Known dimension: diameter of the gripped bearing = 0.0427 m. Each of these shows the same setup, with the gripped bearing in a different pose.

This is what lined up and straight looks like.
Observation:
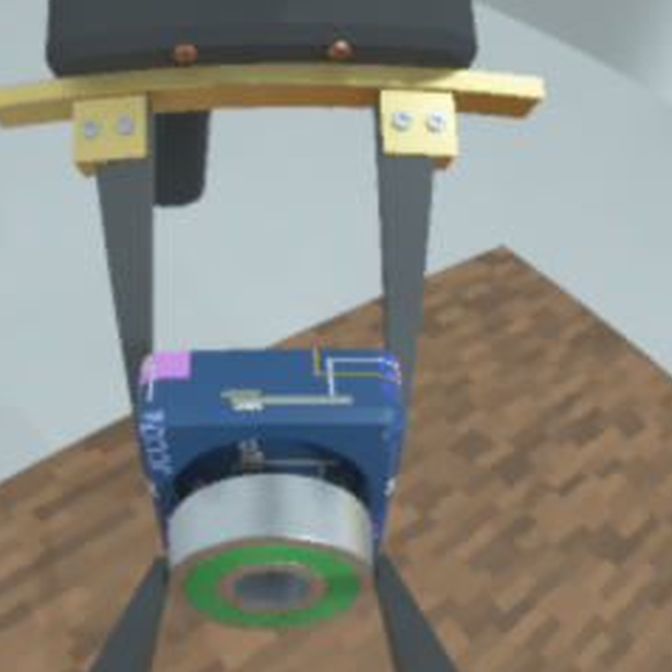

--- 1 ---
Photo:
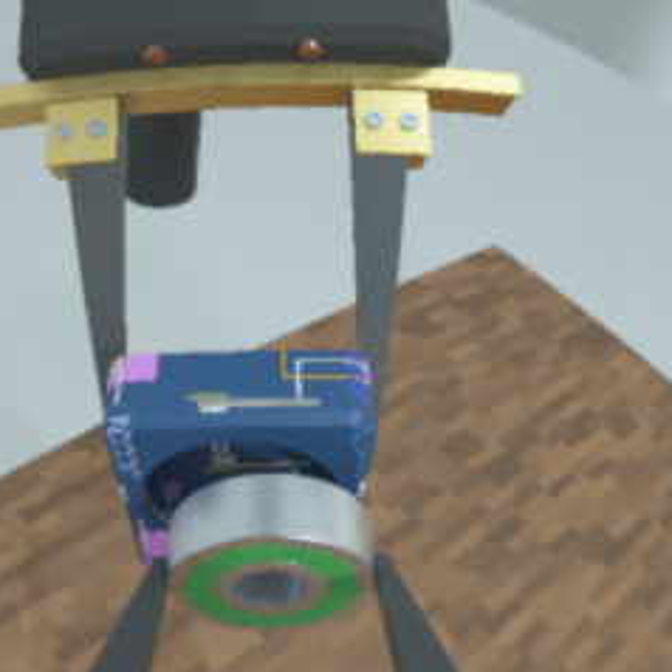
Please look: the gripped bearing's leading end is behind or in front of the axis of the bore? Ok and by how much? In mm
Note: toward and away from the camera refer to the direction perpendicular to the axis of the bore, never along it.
Behind, 0.3 mm
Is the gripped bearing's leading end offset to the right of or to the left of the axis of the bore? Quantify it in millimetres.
Right, 6.4 mm
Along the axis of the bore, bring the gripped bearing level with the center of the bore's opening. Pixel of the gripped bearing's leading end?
[270, 505]

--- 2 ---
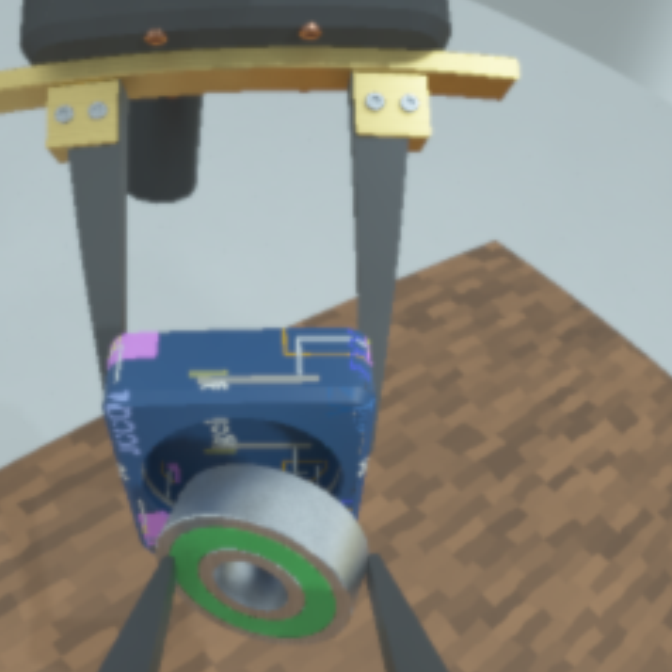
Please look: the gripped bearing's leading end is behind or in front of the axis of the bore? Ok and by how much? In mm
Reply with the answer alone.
Behind, 4.4 mm
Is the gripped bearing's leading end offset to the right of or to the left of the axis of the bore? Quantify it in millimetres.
Right, 6.6 mm
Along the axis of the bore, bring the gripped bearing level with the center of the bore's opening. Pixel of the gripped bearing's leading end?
[271, 495]

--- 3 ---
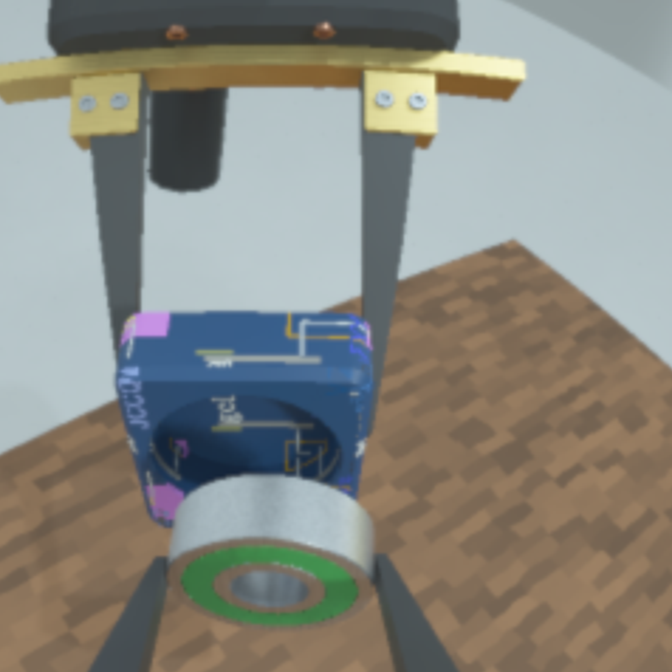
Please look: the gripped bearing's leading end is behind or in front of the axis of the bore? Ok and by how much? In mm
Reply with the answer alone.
In front, 0.5 mm
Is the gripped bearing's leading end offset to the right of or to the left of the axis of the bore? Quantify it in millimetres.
Right, 7.2 mm
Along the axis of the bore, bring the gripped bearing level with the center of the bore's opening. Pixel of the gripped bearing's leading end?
[276, 459]

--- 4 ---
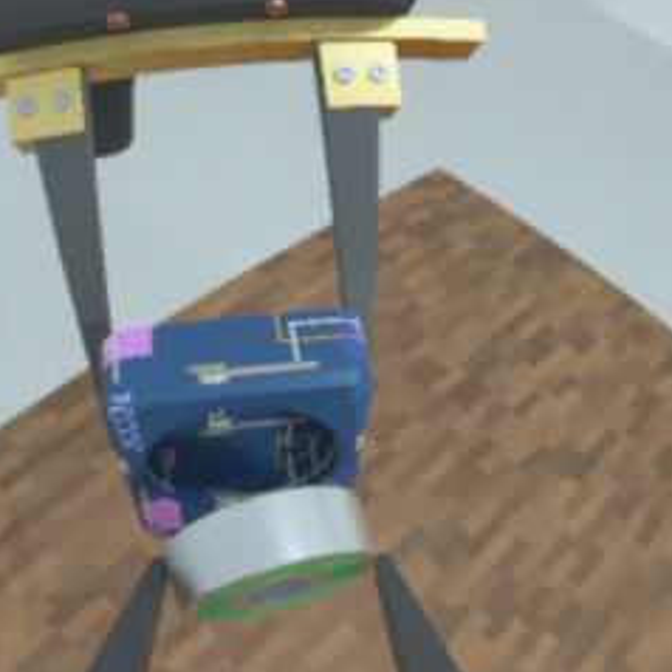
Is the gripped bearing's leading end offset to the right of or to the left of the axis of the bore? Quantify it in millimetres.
Right, 2.4 mm
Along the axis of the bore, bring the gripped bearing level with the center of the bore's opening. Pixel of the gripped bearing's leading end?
[253, 465]

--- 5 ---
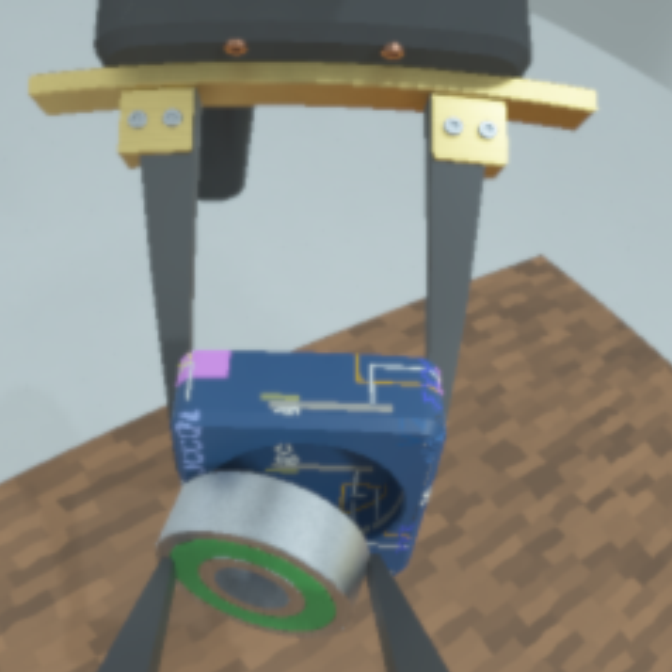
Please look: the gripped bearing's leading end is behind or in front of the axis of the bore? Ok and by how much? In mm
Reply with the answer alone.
Behind, 1.0 mm
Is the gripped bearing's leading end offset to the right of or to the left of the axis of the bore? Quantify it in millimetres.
Left, 6.4 mm
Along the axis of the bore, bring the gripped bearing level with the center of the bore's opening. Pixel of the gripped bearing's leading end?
[273, 508]

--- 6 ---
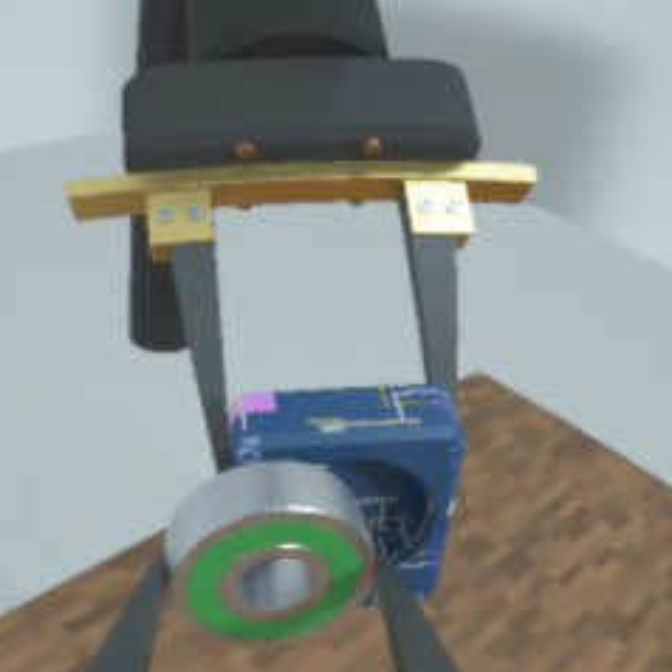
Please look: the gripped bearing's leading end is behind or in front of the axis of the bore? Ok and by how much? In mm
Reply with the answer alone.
In front, 15.9 mm
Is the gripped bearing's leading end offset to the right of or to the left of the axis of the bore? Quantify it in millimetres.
Left, 18.5 mm
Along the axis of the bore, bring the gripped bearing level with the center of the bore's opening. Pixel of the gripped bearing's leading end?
[260, 494]

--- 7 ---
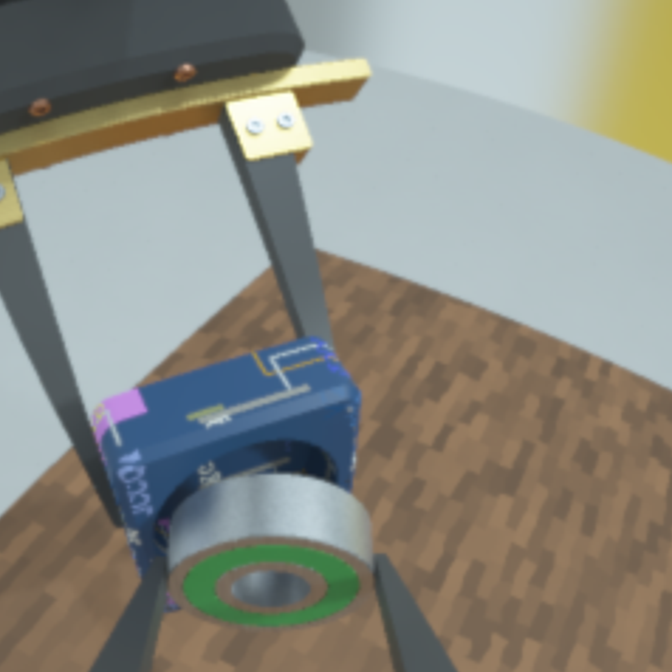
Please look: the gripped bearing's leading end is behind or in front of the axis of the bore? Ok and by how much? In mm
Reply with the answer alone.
In front, 1.5 mm
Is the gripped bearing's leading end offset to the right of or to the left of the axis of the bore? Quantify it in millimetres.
Right, 2.4 mm
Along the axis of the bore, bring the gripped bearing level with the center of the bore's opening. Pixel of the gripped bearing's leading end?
[256, 504]
